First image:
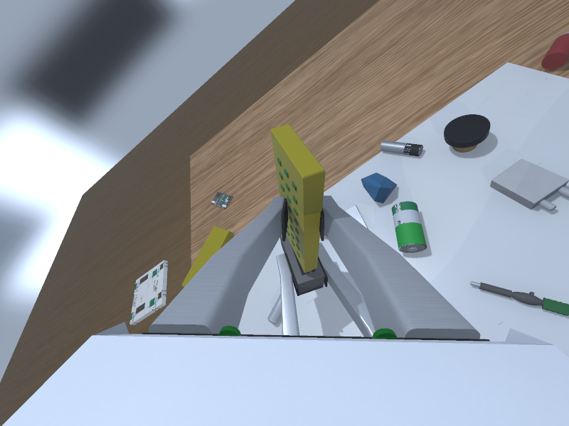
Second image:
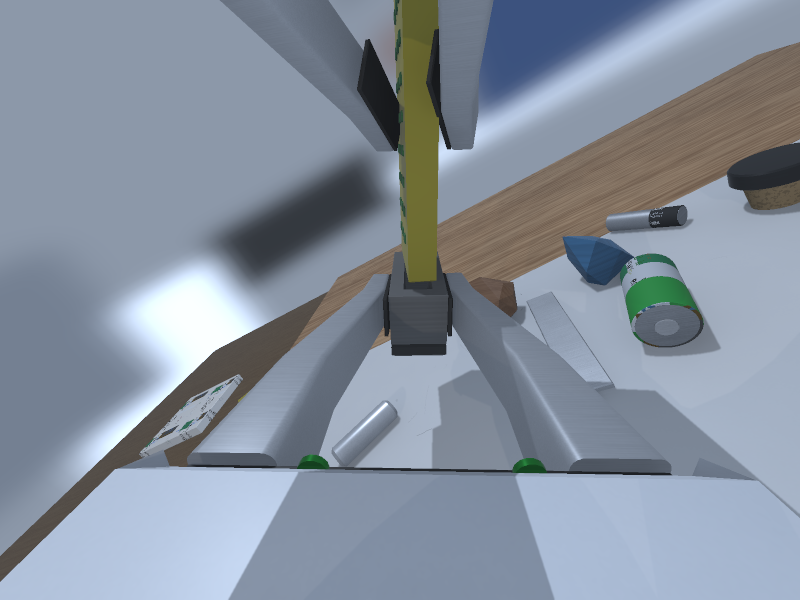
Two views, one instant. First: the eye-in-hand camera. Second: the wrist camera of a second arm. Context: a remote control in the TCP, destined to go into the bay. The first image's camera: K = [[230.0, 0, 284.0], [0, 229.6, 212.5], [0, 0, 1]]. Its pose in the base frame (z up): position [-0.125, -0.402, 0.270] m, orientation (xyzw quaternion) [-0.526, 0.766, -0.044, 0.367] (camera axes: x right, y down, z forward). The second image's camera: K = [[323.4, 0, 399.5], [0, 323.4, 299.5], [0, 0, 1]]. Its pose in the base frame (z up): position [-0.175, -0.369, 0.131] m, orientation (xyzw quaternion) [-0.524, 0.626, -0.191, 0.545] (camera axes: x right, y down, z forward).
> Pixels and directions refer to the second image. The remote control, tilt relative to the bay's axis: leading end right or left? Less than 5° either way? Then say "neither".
neither
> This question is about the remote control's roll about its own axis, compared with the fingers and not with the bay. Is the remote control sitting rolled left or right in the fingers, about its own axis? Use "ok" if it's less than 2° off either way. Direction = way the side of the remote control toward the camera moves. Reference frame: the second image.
right
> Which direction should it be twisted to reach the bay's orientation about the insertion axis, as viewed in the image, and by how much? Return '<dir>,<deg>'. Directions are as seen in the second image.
clockwise,5
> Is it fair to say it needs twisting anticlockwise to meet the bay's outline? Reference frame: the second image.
No
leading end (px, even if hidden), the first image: (300, 249)
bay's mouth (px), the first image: (300, 250)
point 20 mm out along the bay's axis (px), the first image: (299, 240)
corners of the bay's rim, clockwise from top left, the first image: (286, 233), (298, 229), (315, 271), (302, 275)
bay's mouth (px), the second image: (416, 269)
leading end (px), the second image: (416, 263)
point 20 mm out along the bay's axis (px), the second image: (416, 231)
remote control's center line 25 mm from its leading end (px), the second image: (416, 214)
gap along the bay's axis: 3.2 mm
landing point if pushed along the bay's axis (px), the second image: (416, 269)
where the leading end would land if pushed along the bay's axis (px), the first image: (300, 250)
